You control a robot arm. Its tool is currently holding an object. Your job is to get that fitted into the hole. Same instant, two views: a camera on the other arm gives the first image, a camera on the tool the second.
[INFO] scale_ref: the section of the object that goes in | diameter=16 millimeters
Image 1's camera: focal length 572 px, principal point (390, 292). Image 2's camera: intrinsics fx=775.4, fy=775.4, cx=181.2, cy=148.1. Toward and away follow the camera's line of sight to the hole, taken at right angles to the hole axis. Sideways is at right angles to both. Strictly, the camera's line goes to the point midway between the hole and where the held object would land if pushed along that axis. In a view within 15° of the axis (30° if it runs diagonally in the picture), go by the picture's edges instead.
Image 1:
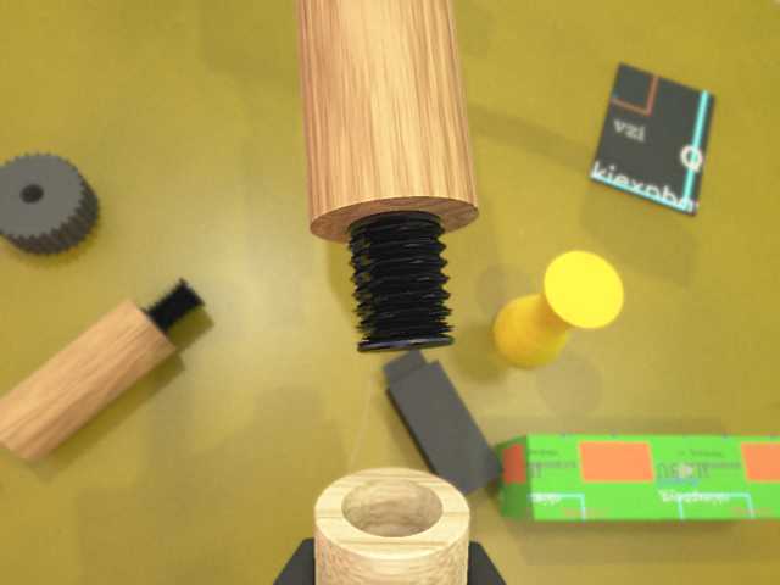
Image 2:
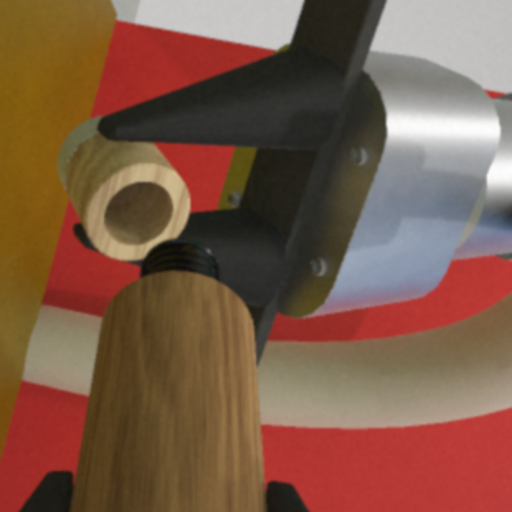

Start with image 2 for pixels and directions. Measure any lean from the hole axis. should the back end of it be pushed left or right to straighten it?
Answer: right
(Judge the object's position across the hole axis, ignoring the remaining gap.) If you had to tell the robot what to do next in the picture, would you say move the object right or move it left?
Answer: I'd say move it left.
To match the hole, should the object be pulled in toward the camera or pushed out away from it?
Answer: Pushed out
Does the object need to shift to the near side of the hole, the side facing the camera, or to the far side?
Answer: far
